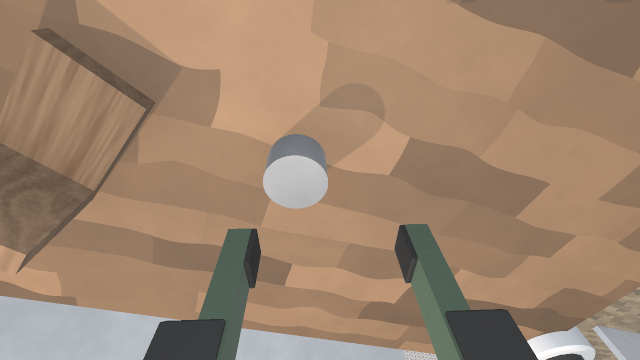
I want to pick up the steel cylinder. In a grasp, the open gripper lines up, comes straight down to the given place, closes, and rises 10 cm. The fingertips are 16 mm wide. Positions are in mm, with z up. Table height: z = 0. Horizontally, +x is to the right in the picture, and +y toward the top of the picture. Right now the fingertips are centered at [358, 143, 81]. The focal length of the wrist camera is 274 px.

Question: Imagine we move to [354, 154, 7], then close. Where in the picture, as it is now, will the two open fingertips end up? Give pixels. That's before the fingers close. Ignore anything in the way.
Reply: [267, 144] and [363, 142]

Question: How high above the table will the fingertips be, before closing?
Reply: 7 mm

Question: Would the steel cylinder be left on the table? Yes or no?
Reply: Yes

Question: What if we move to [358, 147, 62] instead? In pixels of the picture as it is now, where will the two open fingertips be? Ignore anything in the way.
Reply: [263, 207] and [388, 204]

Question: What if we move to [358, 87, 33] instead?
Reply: [278, 245] and [366, 242]

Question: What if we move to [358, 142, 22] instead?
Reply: [273, 172] and [372, 170]
